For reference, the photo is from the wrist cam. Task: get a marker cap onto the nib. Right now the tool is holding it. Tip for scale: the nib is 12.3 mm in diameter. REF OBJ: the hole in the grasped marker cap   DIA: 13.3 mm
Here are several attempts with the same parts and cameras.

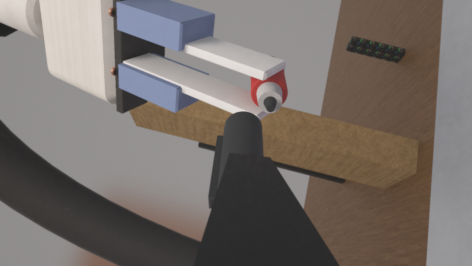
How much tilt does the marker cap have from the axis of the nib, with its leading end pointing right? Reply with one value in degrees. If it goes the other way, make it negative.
0
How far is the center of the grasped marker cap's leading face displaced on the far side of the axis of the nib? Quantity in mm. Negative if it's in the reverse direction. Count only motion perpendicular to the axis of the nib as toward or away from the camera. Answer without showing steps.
5.3
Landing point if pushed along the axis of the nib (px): [243, 119]
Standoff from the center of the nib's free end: 7.1 mm

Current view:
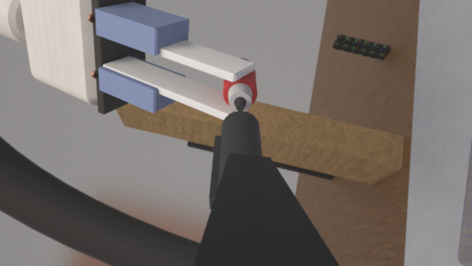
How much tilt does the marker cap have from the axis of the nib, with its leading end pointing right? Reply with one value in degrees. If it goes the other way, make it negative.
0
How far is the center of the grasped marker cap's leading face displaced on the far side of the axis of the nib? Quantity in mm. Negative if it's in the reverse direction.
0.0
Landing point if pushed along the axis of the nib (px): [240, 108]
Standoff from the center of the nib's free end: 18.2 mm

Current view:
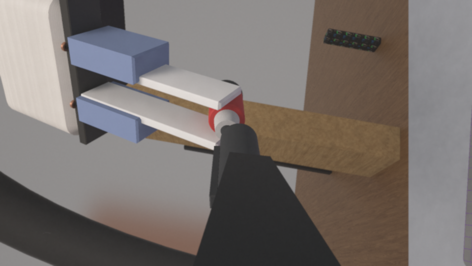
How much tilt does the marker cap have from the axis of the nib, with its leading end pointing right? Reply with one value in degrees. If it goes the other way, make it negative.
1
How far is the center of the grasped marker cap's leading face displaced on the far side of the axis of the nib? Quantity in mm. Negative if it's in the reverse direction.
0.8
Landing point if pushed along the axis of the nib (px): [238, 138]
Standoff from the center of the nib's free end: 1.4 mm

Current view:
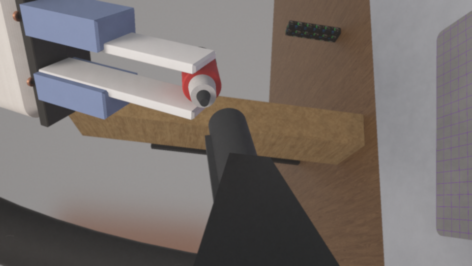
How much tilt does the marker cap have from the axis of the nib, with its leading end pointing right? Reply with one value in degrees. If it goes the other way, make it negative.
0
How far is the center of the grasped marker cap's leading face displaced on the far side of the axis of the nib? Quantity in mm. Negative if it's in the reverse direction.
11.9
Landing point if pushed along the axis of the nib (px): [227, 123]
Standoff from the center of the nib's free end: 0.5 mm

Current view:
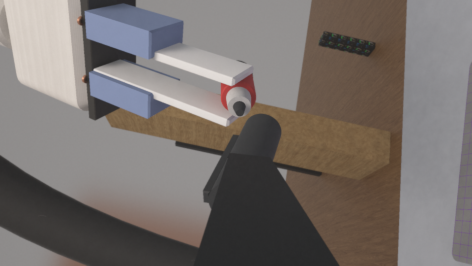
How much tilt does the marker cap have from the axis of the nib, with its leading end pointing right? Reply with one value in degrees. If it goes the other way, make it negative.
16
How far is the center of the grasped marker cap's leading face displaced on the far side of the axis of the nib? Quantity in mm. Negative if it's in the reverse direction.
3.0
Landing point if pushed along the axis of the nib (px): [260, 116]
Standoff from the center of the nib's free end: 13.0 mm

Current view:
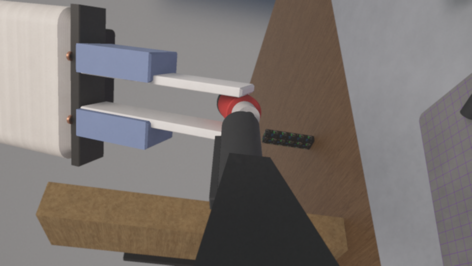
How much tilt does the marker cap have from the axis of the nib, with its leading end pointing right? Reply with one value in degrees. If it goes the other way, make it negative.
11
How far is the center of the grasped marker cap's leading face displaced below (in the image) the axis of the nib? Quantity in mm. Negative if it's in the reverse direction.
1.7
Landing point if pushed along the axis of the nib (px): [238, 125]
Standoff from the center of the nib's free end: 3.4 mm

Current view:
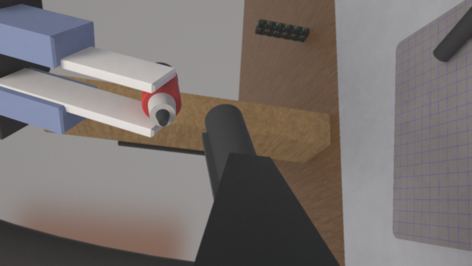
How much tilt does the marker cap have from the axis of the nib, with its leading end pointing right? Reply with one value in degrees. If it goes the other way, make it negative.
1
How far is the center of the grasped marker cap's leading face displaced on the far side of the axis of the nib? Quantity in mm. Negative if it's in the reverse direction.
4.3
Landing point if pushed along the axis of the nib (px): [223, 119]
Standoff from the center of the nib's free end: 0.7 mm

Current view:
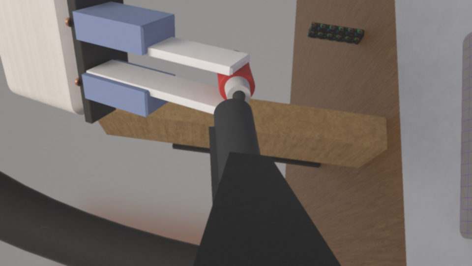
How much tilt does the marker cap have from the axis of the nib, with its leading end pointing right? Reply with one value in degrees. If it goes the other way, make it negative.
1
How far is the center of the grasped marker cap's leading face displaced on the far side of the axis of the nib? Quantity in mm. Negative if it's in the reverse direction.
-1.0
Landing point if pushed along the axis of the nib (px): [231, 102]
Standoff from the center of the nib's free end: 11.1 mm
